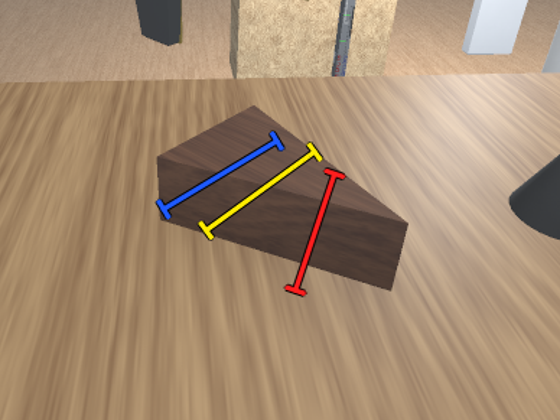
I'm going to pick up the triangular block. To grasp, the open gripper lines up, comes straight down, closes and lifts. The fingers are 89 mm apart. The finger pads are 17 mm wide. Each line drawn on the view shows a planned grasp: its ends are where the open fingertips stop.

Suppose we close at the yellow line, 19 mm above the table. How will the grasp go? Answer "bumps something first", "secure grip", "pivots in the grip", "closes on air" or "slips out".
secure grip
